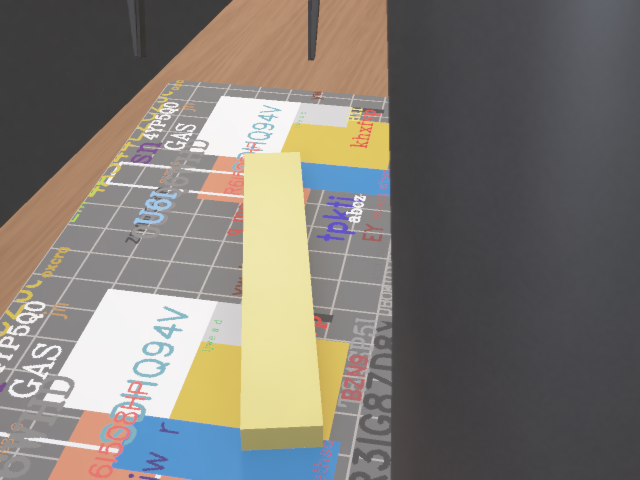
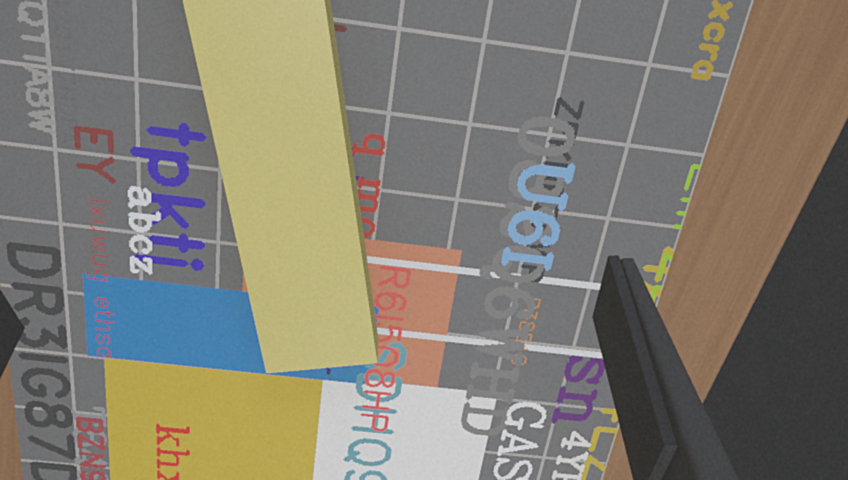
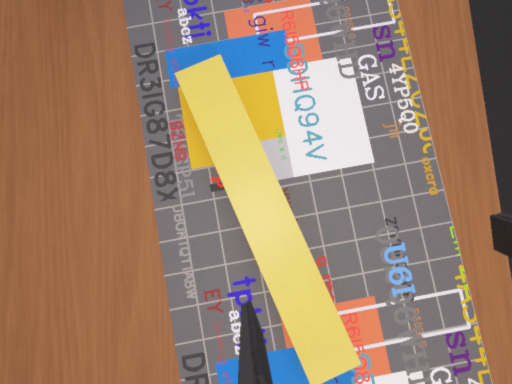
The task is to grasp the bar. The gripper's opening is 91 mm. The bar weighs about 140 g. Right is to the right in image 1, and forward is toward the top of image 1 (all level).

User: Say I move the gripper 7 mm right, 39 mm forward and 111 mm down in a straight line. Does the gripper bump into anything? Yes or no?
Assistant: No
